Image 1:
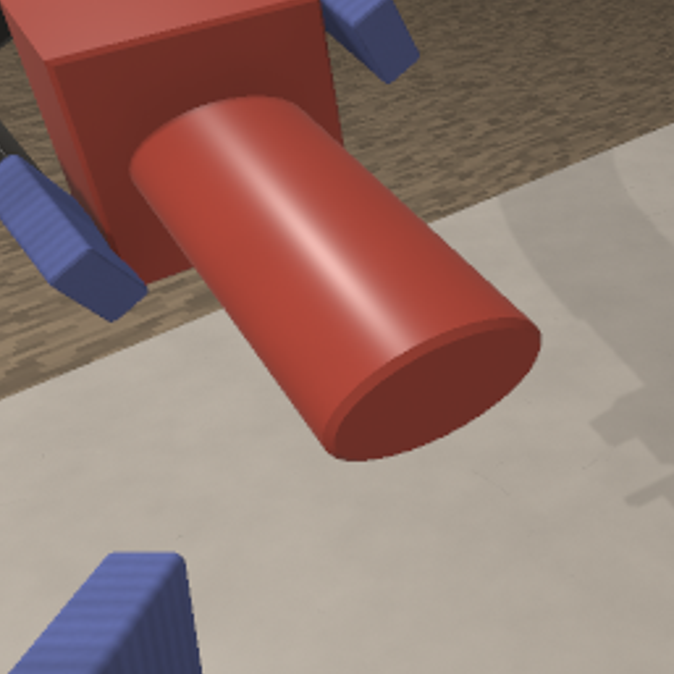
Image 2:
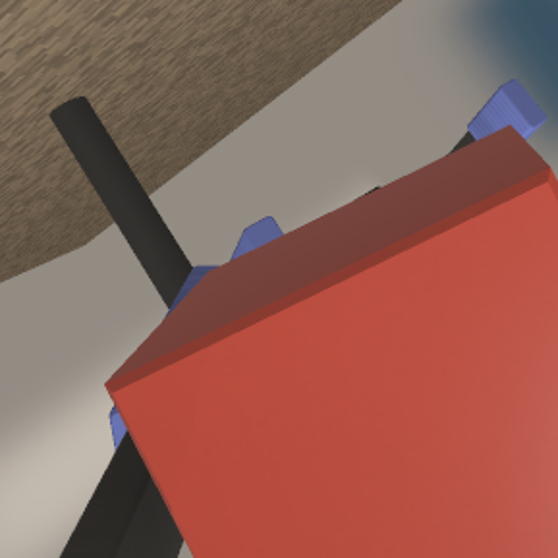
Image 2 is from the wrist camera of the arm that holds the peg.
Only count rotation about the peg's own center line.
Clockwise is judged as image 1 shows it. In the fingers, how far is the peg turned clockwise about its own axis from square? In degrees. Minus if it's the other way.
+26

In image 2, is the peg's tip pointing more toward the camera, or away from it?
away

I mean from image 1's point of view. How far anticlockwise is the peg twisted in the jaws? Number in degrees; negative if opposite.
-26
